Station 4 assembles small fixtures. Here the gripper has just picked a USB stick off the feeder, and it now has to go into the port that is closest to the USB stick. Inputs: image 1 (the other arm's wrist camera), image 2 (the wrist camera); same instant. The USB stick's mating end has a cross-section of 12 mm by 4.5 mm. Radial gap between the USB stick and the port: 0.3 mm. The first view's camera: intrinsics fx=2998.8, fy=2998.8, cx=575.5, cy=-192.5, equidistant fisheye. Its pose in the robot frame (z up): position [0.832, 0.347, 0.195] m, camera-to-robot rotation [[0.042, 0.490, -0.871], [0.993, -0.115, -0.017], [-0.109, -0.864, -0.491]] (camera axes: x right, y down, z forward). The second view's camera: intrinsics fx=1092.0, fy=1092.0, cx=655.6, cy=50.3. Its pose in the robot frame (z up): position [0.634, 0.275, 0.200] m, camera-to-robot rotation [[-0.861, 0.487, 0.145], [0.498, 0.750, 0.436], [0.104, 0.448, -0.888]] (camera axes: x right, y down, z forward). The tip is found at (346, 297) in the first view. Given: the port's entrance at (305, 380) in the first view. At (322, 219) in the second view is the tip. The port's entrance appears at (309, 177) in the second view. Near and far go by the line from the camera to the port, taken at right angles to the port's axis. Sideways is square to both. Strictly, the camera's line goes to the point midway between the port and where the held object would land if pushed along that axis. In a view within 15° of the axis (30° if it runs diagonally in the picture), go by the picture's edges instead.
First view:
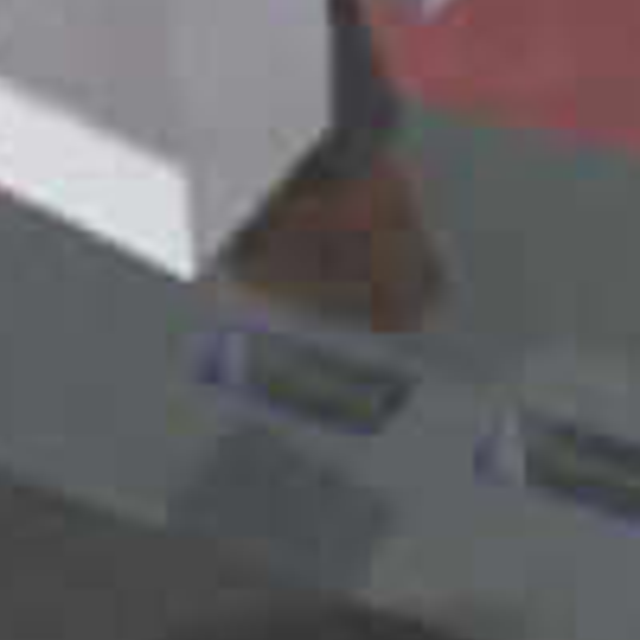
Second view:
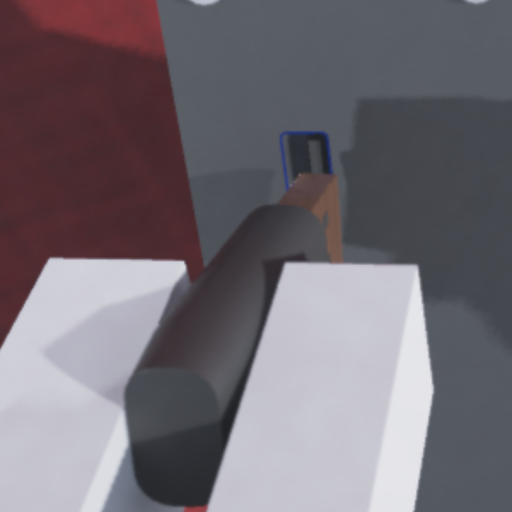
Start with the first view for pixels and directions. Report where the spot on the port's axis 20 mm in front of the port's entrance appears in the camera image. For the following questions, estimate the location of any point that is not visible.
(247, 102)
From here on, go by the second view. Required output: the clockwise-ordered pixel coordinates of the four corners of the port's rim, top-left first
(281, 133), (325, 133), (335, 219), (293, 220)
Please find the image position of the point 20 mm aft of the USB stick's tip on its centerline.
(263, 307)
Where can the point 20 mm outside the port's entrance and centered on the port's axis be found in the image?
(275, 281)
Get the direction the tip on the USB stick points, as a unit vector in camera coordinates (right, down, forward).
[0.01, -0.31, 0.95]
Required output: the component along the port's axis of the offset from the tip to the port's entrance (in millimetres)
5.4 mm
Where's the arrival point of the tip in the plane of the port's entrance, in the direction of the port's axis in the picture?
(329, 193)
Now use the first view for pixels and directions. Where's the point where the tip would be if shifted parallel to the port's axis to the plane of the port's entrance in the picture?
(360, 368)
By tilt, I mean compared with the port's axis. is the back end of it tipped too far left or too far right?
left
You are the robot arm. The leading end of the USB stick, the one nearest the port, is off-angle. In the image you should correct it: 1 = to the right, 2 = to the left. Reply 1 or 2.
2
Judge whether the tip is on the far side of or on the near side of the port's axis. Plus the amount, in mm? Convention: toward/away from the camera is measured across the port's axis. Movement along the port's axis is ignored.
Far side, 0.1 mm
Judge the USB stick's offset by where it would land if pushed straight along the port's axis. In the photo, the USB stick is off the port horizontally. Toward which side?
The right side
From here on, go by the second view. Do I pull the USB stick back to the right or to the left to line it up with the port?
left
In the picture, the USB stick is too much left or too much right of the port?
Too much right
